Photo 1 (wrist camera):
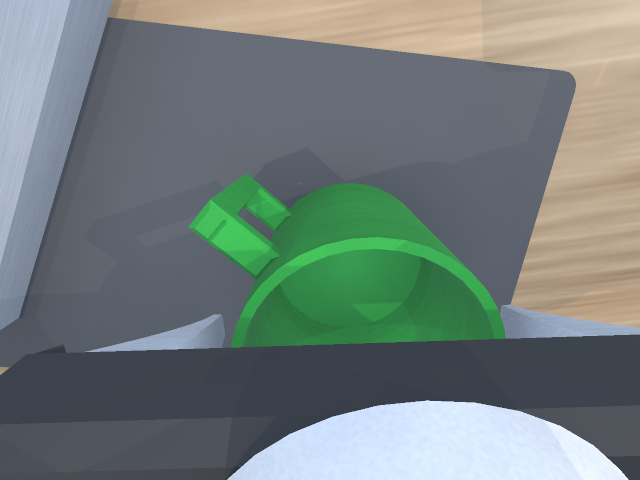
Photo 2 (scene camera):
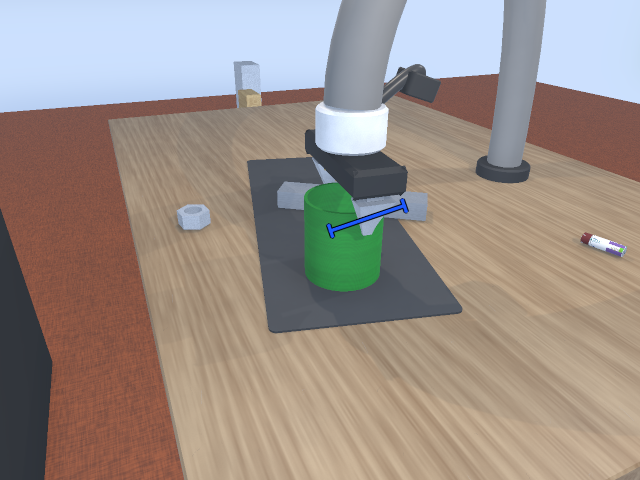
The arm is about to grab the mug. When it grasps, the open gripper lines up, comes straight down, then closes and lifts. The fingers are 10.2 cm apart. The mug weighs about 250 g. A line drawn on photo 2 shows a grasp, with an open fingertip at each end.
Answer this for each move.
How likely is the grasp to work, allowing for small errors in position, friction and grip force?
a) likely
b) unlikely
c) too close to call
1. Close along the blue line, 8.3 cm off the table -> b
